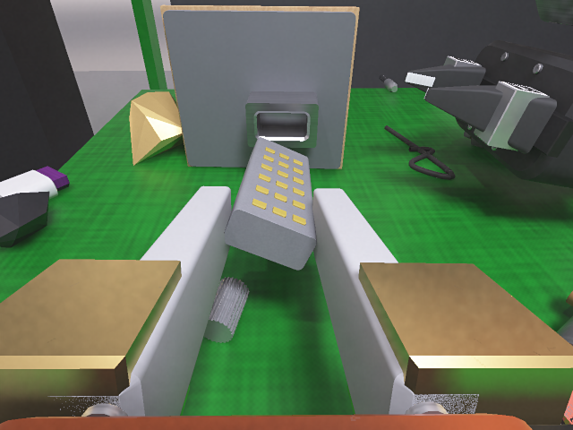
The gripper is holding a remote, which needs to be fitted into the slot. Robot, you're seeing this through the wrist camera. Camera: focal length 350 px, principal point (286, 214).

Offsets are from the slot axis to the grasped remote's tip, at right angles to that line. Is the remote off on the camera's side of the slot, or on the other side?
the other side
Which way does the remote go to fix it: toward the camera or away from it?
Toward the camera, 6.1 mm.
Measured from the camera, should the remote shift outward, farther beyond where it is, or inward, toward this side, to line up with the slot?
Inward
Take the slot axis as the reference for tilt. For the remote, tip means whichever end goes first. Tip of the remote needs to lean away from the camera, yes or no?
No
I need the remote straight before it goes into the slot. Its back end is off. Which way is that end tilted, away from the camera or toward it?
Toward the camera.
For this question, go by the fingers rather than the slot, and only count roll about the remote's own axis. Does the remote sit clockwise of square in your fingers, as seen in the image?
Yes
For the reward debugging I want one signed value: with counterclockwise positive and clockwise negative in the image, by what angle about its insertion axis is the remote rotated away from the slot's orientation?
-23°
